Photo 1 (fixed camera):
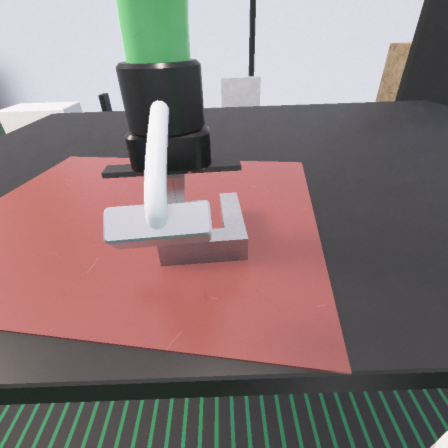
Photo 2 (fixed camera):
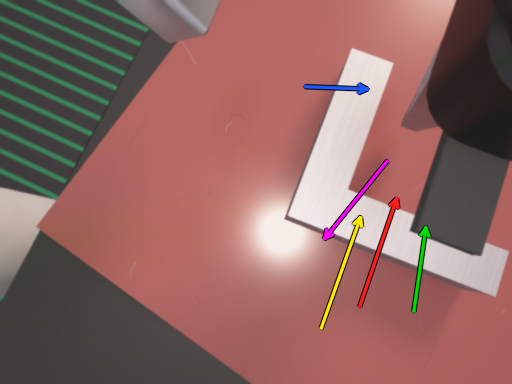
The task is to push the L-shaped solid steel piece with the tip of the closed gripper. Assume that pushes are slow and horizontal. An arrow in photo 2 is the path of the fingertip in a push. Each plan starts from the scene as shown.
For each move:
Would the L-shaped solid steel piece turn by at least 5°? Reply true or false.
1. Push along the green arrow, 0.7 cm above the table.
true
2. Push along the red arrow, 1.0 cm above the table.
true
